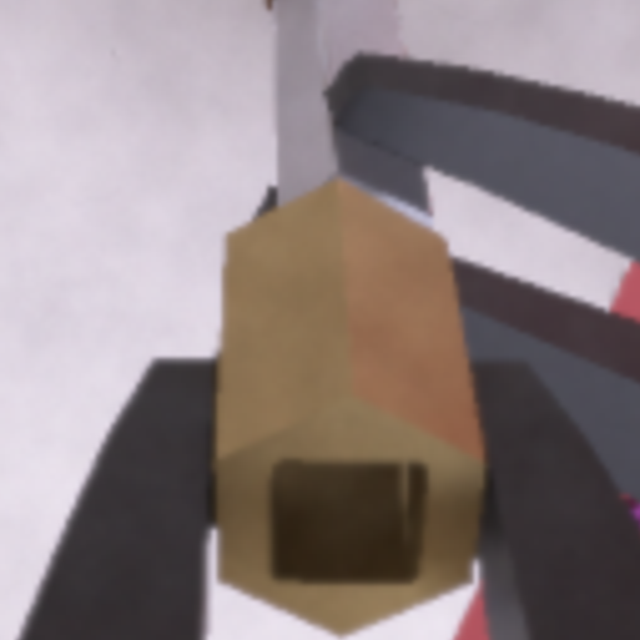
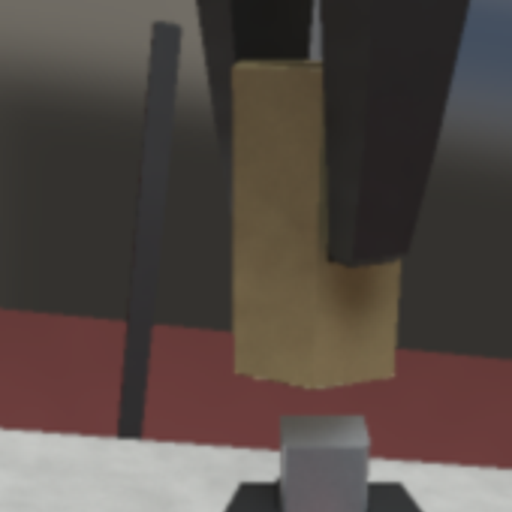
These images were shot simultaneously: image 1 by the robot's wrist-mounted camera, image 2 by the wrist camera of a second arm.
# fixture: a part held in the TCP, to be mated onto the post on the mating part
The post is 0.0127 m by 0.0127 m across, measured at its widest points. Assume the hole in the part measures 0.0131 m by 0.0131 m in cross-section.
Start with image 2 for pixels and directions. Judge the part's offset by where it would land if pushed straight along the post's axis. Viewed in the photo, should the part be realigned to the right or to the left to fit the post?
Right

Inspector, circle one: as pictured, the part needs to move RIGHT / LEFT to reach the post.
Right

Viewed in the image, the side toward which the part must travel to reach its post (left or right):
Right

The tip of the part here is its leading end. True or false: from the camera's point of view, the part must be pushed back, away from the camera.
False

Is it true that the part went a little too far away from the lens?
Yes
